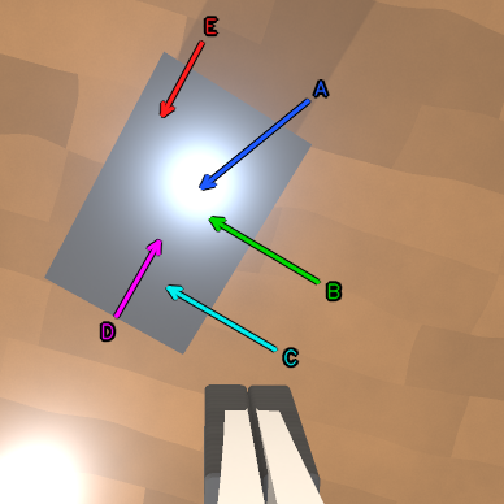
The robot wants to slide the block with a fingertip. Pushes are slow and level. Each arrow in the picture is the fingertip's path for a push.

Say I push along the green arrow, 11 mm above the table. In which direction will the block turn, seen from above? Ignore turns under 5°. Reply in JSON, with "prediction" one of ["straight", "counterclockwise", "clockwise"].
{"prediction": "straight"}
